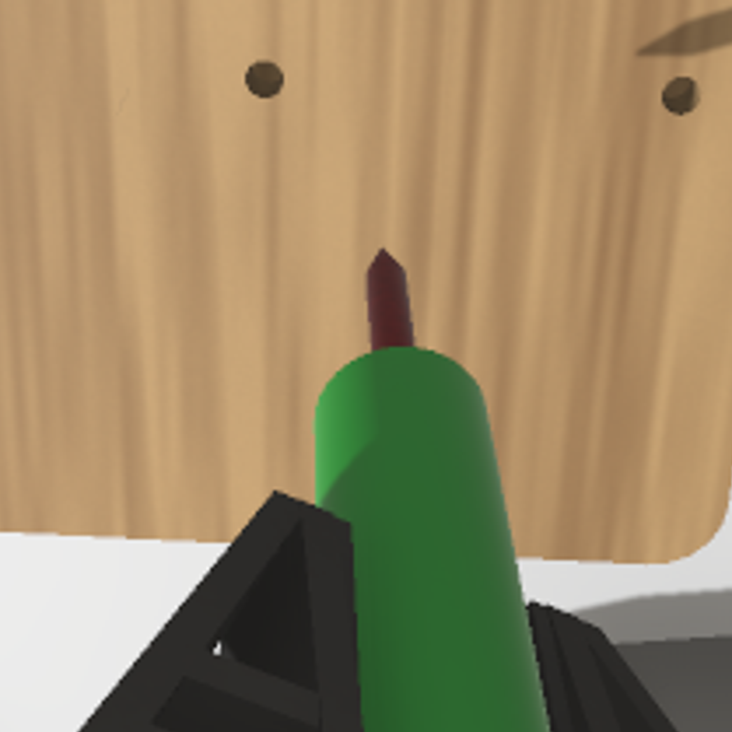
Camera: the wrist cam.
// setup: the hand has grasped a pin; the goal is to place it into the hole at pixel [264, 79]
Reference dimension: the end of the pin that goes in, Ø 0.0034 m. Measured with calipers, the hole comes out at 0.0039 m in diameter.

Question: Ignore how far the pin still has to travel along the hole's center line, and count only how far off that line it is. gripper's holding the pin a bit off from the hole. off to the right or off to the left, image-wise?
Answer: to the right

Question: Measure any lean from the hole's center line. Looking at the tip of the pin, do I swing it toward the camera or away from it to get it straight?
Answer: Away

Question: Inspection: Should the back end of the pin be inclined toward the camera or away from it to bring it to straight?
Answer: The back end should be inclined 4.3° toward the camera.

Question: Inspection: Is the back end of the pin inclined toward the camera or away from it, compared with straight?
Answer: The back end is inclined 4.3° away from the camera.

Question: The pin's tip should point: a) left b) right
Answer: b

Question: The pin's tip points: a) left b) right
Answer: a

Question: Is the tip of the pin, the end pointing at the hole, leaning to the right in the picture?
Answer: No

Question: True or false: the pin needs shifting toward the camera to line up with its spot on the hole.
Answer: True

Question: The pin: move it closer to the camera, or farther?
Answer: Closer
